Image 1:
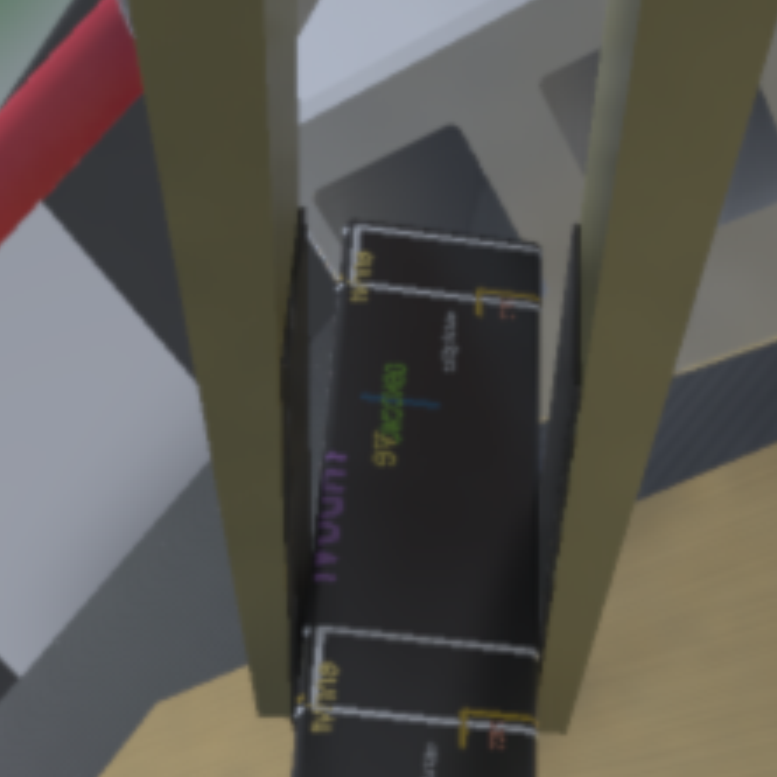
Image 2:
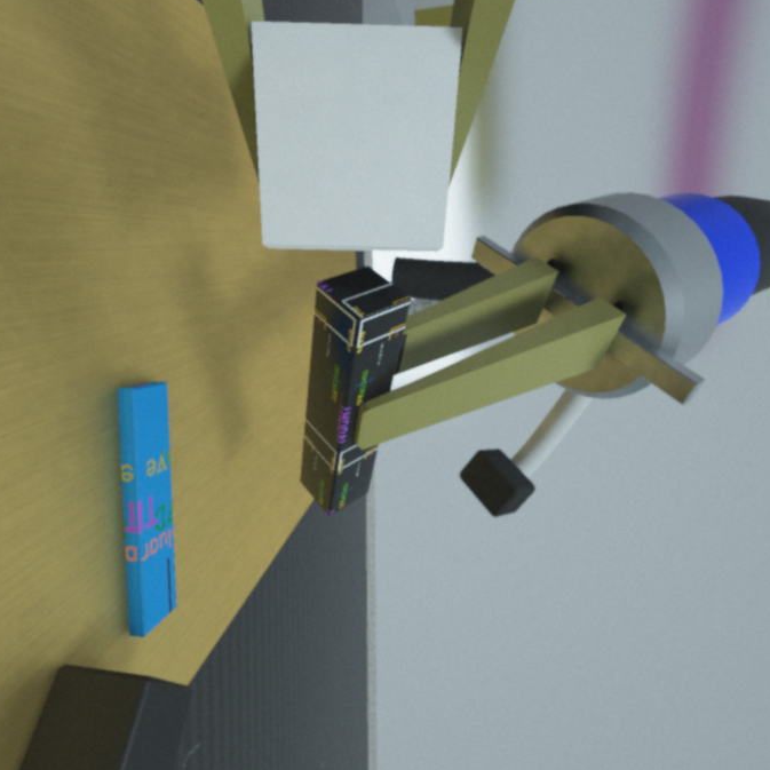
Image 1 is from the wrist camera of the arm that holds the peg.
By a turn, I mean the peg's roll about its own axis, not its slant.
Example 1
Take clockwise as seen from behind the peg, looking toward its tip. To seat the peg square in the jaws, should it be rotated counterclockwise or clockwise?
Counterclockwise

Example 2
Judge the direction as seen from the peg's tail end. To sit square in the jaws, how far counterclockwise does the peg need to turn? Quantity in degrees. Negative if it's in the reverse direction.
4

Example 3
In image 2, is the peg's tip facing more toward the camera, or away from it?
Toward

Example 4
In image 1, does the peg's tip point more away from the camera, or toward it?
Away

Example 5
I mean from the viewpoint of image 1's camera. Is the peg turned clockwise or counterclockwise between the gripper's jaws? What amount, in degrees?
4° clockwise
